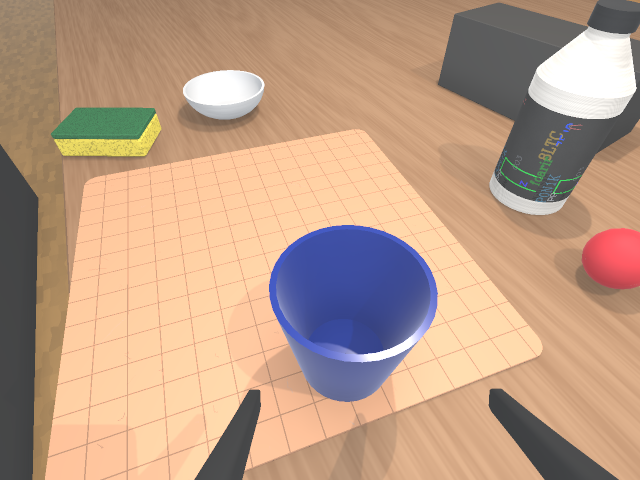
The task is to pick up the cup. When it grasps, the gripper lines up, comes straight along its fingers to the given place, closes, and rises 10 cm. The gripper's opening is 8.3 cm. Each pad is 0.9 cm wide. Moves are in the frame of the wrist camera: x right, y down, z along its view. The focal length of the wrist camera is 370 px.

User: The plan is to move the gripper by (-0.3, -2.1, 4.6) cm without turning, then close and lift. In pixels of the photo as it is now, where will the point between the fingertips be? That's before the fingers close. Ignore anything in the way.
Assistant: (354, 315)

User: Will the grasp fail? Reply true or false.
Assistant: false

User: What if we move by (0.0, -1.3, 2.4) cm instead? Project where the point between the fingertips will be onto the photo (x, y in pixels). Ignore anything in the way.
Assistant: (366, 343)

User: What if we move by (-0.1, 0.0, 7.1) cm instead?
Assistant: (354, 343)
